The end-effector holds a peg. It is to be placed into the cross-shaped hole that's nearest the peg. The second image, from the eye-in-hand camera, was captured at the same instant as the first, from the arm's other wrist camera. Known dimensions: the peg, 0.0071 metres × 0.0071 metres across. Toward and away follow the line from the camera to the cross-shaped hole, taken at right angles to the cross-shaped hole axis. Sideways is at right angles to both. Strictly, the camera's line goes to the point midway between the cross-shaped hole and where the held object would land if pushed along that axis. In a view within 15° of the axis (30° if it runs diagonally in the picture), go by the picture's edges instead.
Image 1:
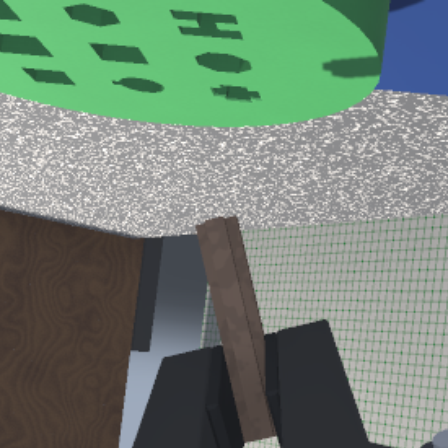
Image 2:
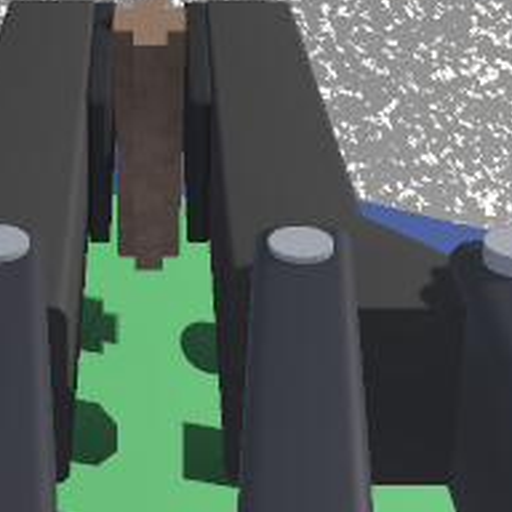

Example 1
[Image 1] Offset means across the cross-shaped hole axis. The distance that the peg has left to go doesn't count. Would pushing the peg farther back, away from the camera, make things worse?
No

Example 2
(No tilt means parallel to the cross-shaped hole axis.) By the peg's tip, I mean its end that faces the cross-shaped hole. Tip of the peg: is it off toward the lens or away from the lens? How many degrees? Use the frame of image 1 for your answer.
Away from the lens, 3.8°

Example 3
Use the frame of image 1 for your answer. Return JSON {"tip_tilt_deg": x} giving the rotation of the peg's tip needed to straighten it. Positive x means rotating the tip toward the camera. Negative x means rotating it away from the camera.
{"tip_tilt_deg": 3.8}

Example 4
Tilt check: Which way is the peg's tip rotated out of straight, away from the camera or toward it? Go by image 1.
The tip is rotated 3.8° away from the camera.

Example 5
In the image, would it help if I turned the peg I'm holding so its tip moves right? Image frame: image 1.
Yes

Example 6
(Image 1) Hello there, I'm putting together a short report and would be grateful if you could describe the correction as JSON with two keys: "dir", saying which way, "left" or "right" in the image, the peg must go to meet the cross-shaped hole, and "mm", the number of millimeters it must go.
{"dir": "right", "mm": 0.7}
